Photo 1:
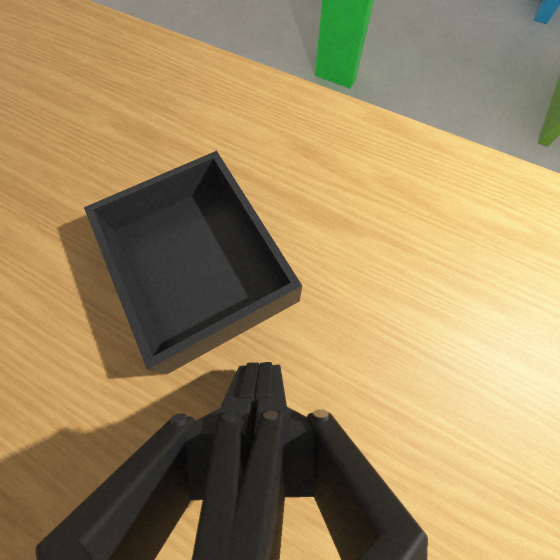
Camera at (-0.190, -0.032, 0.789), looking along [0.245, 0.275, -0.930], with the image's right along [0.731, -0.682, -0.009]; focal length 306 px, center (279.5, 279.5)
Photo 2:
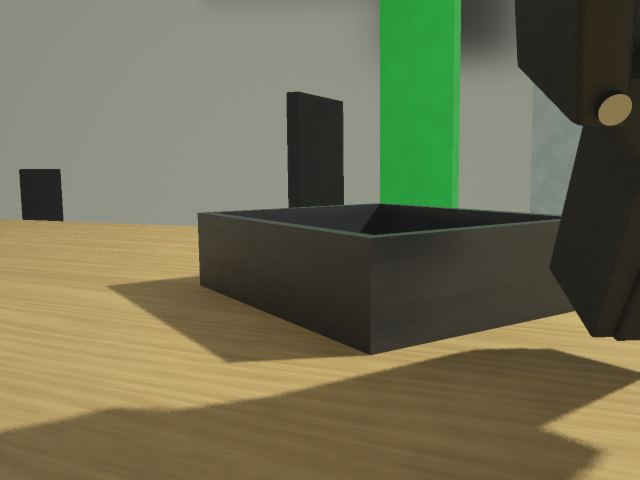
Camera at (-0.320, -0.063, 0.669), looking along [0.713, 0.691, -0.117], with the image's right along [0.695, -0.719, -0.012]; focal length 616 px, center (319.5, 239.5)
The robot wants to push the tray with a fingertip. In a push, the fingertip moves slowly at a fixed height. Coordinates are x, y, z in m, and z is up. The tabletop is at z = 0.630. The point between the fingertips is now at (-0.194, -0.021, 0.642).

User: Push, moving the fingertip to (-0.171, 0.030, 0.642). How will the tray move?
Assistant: It slides, and turns counterclockwise by about 10° (seen from above).
